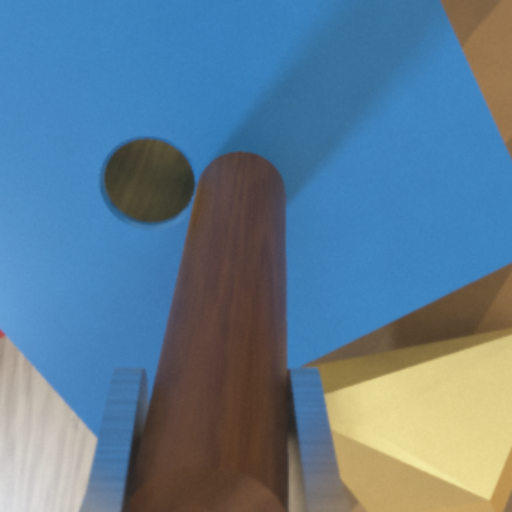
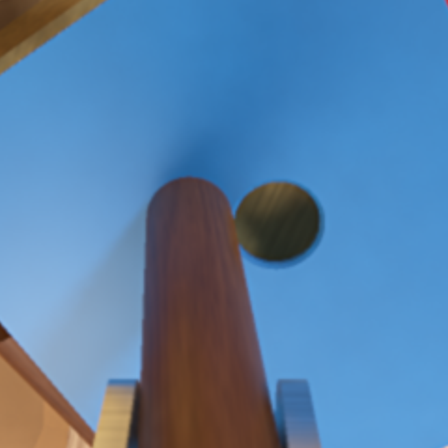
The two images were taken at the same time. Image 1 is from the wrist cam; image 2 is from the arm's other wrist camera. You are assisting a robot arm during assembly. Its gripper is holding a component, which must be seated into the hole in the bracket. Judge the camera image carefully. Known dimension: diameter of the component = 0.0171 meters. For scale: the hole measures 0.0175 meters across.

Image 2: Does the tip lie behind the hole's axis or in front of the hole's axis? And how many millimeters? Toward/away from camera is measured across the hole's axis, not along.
3.2 mm in front

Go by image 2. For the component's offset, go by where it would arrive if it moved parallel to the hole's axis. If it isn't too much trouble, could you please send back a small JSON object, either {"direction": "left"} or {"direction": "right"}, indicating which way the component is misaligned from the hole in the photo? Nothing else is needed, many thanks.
{"direction": "left"}

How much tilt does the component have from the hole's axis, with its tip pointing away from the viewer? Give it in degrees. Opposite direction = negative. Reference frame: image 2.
0
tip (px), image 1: (240, 194)
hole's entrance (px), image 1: (149, 184)
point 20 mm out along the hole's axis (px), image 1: (139, 228)
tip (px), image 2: (189, 218)
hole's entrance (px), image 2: (277, 225)
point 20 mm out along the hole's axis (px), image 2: (285, 267)
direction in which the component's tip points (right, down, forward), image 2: [-0.06, -0.52, 0.85]
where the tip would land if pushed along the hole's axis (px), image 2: (189, 217)
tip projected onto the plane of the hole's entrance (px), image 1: (240, 193)
